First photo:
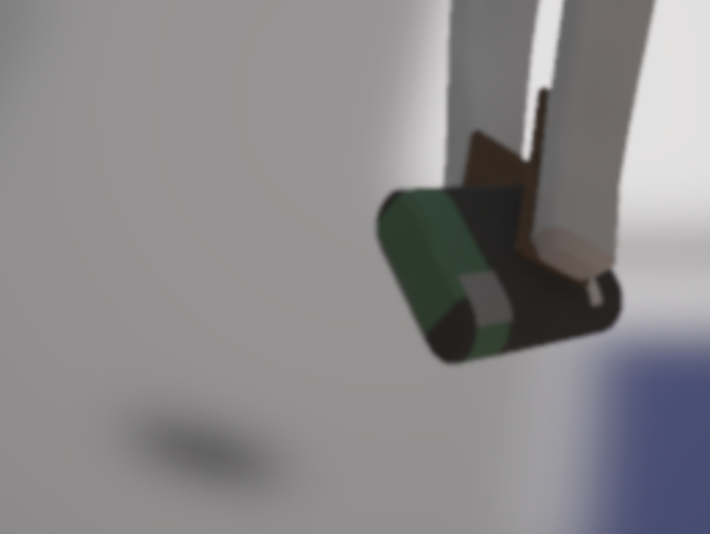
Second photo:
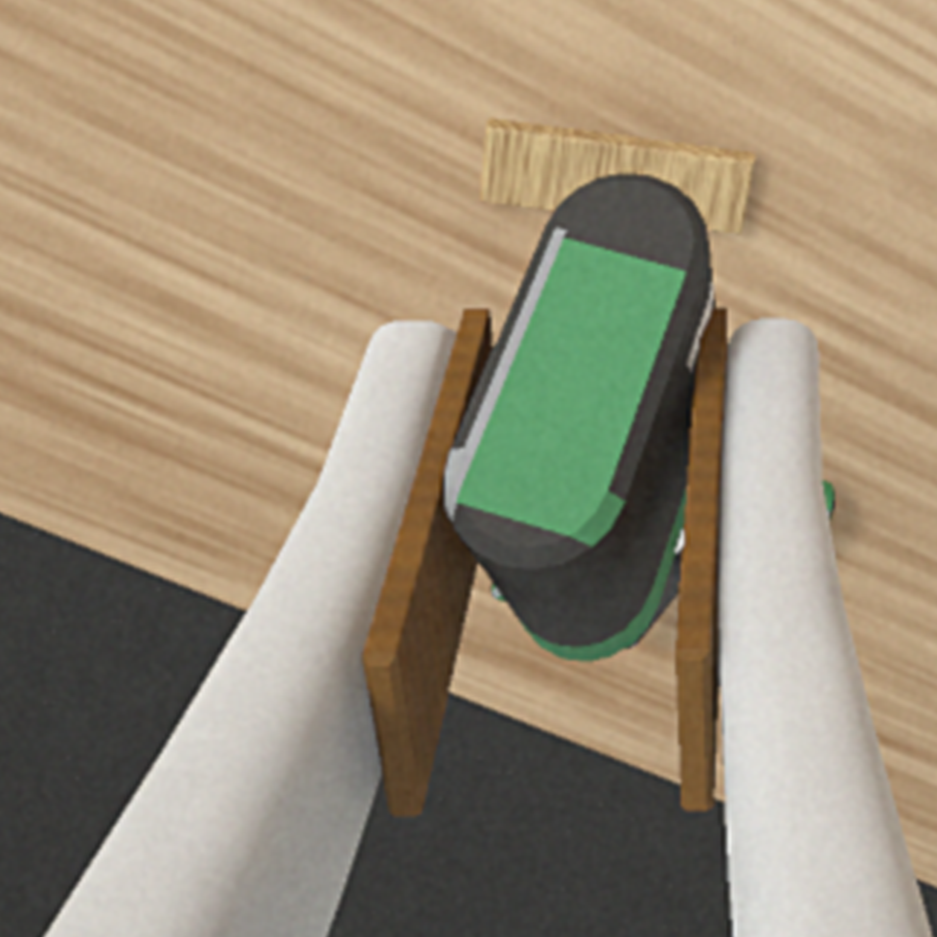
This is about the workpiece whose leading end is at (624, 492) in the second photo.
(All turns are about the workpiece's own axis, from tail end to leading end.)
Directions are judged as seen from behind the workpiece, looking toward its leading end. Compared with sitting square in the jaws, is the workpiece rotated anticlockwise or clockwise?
clockwise
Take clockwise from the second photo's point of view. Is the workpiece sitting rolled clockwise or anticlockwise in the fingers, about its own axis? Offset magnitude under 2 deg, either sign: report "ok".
clockwise
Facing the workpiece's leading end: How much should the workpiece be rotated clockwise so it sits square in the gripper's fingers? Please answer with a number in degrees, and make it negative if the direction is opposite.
17
